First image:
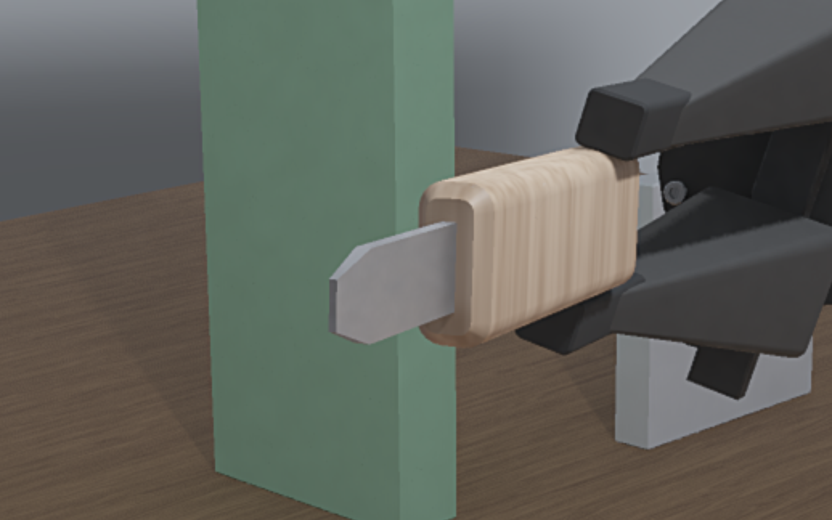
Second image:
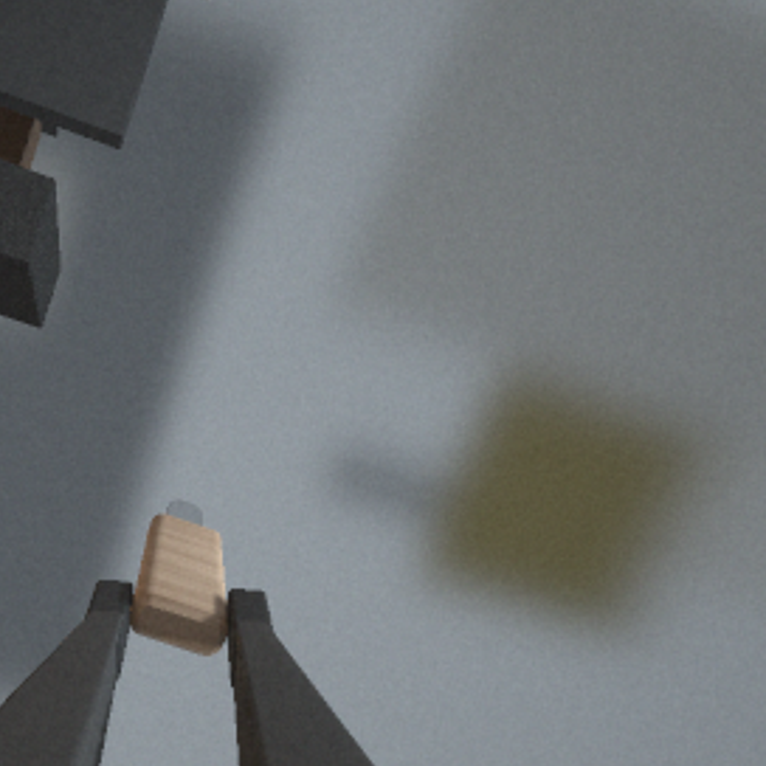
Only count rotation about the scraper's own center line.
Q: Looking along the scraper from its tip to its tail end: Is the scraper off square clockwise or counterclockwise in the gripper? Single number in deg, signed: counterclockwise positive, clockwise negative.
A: 16
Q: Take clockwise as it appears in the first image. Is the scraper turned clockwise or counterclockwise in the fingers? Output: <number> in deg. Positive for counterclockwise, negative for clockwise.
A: 16
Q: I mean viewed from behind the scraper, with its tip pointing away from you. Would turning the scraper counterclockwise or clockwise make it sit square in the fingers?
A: counterclockwise
